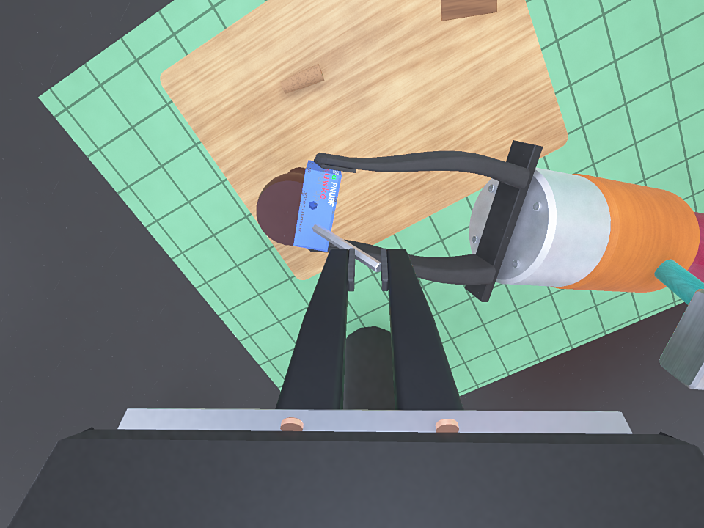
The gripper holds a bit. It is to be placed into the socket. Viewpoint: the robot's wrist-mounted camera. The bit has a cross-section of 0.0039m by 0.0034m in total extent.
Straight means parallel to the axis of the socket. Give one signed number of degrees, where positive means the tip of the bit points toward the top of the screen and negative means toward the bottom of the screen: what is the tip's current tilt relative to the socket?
6
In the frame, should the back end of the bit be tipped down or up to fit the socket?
up
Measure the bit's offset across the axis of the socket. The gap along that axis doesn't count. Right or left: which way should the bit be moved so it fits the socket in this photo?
left
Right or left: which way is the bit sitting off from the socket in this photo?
right
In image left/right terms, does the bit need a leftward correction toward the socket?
Yes
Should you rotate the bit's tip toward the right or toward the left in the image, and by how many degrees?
Toward the right, 33°
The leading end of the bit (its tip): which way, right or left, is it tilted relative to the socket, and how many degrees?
Left, 33°
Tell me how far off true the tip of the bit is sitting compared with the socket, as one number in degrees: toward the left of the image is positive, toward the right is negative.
33°
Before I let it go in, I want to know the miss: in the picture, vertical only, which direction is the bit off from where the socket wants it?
Down
